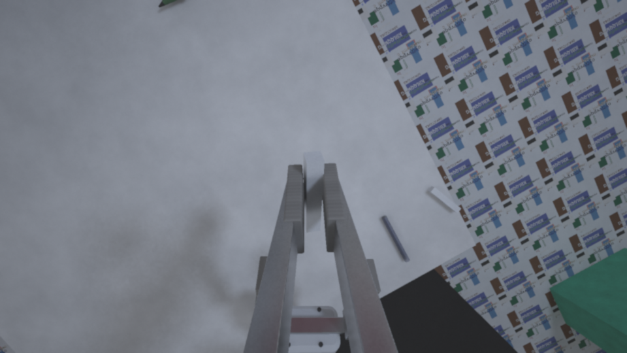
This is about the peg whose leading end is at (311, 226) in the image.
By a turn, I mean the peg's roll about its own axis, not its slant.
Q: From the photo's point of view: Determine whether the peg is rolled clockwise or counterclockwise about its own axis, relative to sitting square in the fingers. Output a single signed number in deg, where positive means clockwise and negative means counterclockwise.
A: -10

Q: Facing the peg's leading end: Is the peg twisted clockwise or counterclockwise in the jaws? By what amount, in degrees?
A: clockwise, 10°

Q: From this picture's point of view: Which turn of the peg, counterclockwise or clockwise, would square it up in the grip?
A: clockwise
